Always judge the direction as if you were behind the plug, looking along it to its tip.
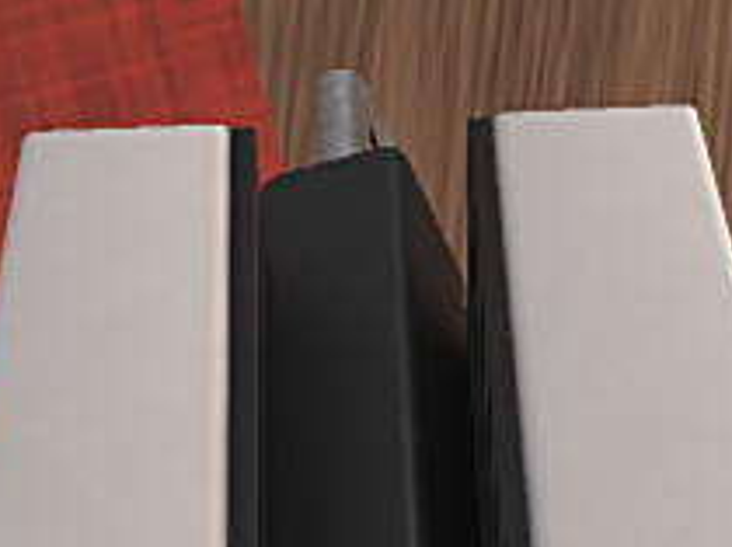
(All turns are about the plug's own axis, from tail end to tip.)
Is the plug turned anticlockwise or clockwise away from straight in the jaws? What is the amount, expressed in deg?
17° anticlockwise
